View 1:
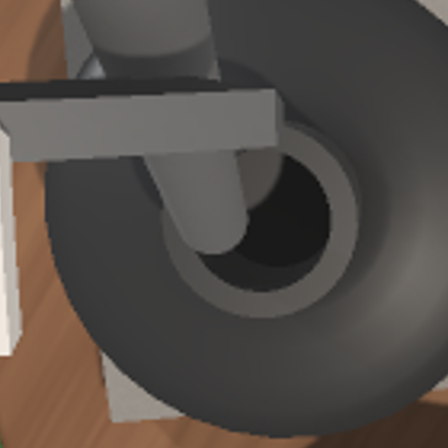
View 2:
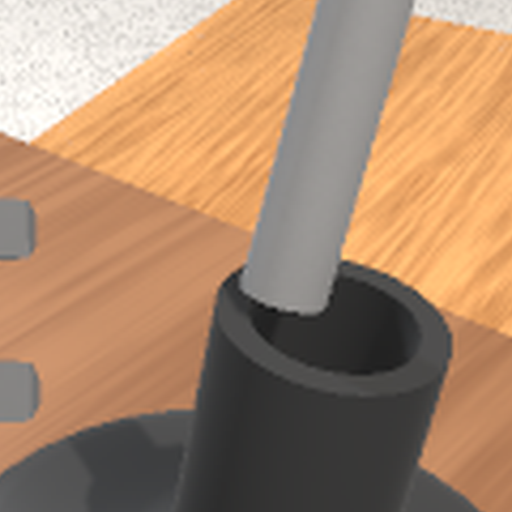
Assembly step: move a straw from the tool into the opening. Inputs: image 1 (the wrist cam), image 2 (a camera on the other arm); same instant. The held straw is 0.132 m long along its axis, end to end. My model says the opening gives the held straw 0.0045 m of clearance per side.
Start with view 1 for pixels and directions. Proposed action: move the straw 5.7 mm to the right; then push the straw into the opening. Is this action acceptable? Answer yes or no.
No. Swing the straw's back end 3 degrees to the left and 14 degrees toward the bottom of the picture, pivoting on its leading end. Then make that move, and guide it straight in.
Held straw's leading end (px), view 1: x=212, y=218
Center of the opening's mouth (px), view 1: x=259, y=220
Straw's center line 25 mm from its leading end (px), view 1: x=198, y=179
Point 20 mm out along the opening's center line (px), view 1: x=244, y=233
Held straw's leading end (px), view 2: x=283, y=294
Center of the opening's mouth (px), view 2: x=335, y=321
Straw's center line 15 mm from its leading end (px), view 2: x=323, y=153
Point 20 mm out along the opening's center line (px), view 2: x=379, y=147
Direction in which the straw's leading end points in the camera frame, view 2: [-0.29, 0.91, 0.29]
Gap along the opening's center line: 1.6 mm
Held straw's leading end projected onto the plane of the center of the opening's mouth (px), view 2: x=280, y=308
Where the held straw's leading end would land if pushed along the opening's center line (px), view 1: x=213, y=218
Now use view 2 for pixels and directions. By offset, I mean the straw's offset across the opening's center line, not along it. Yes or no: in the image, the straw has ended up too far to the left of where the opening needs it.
Yes
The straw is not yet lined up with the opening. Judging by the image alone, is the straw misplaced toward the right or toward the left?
Toward the left
